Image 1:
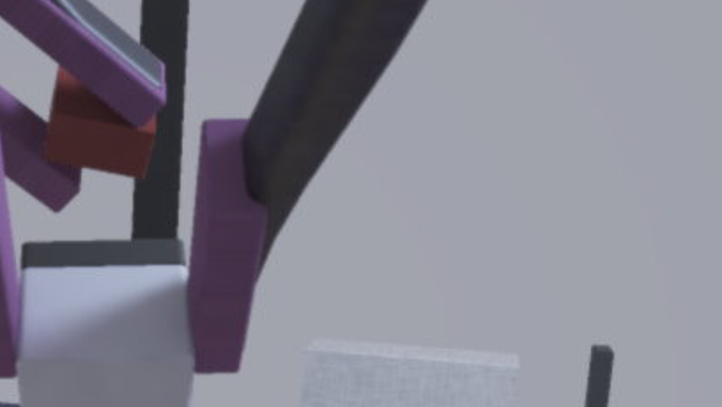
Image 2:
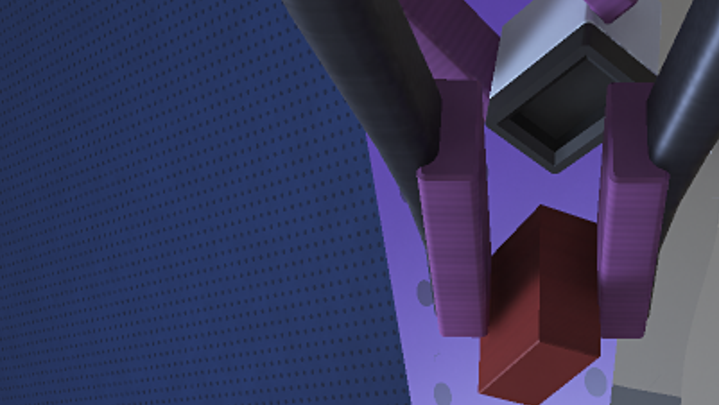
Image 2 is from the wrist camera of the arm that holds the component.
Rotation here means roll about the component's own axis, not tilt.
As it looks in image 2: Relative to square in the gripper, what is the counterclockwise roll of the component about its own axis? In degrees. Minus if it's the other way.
-28.6
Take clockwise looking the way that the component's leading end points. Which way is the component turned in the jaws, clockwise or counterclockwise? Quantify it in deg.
28.6° clockwise
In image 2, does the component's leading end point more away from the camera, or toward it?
away
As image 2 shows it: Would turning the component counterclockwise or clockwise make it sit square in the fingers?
counterclockwise
